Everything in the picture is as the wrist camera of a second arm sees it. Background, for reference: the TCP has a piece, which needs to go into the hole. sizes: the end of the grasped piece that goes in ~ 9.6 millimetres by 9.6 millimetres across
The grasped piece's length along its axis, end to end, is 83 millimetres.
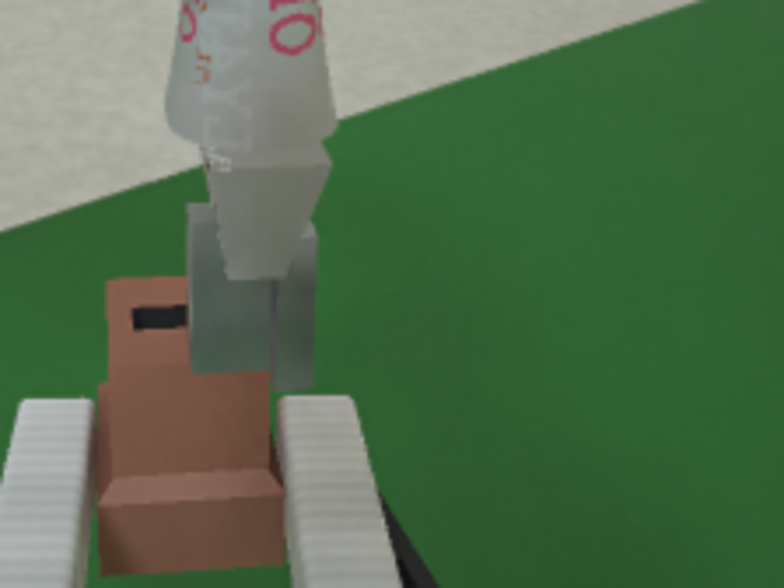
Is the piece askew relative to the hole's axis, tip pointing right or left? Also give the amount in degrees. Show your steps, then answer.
Tip at (245, 359)
30 mm back along its center line: (249, 23)
If it were straight, that would be at (249, 23)
The difference has a component of 0.0 px left
At about 13.11 px/mm, that's 0.0 / 13.11 = 0.0 mm
Its tail end leans asin(0.0 / 30) = 0° that way
Final answer: 0°

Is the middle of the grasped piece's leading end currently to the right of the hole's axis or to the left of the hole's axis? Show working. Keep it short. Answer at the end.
Tip at (245, 359), hole at (183, 316)
Gap along the axis ≈ 2.8 mm
Pushed straight in, it lands at (245, 386)
Its miss has a component of 61.5 px right
Scale that way ≈ 10.89 px/mm
Offset = 61.5 / 10.89 = 5.6 mm
Final answer: Right

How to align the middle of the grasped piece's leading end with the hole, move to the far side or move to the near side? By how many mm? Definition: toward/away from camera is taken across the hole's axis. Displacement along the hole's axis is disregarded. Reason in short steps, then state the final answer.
Tip at (245, 359), hole at (183, 316)
Gap along the axis ≈ 2.8 mm
Pushed straight in, it lands at (245, 386)
Its miss has a component of 69.7 px to the near side
Scale that way ≈ 6.54 px/mm
Offset = 69.7 / 6.54 = 10.7 mm
Final answer: Far side, 10.7 mm
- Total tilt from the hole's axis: 0°
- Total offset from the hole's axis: 12.1 mm
